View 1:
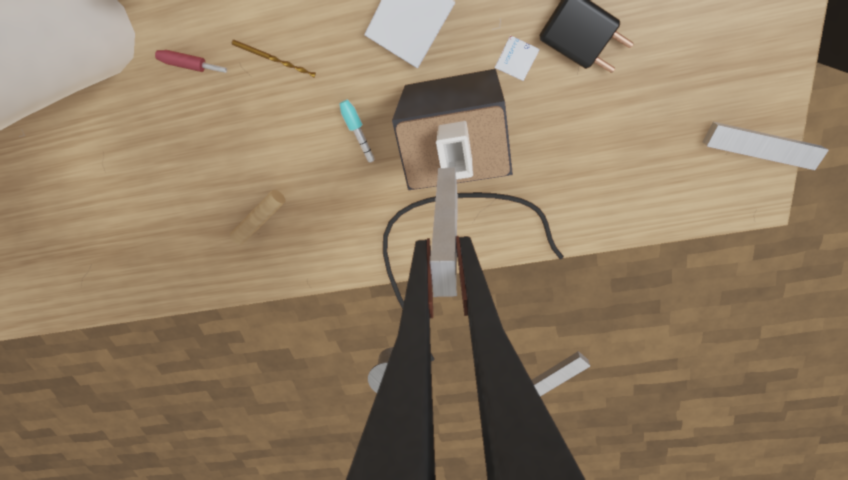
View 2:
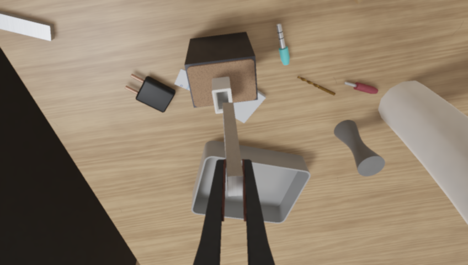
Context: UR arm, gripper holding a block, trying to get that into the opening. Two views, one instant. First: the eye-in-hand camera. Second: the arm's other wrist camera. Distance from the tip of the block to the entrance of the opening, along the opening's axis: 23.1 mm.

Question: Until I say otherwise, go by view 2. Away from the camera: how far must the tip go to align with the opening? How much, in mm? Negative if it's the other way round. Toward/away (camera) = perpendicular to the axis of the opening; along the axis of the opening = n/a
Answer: 3

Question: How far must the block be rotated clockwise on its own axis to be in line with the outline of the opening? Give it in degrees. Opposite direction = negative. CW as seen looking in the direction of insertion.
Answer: -6

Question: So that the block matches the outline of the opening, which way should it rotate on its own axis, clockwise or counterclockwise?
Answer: counterclockwise
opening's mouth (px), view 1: (454, 158)
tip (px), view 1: (447, 182)
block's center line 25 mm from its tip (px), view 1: (447, 203)
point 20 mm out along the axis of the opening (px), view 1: (454, 173)
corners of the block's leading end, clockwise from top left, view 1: (438, 168), (455, 167), (457, 195), (440, 196)
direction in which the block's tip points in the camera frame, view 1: [0.06, -0.52, 0.85]
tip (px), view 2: (228, 111)
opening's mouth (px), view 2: (222, 101)
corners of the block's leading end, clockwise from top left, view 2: (222, 102), (233, 102), (233, 119), (223, 119)
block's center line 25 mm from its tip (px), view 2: (229, 127)
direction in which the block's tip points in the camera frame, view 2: [-0.07, -0.58, 0.81]
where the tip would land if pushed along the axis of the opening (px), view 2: (226, 98)
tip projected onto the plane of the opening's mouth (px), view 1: (448, 164)
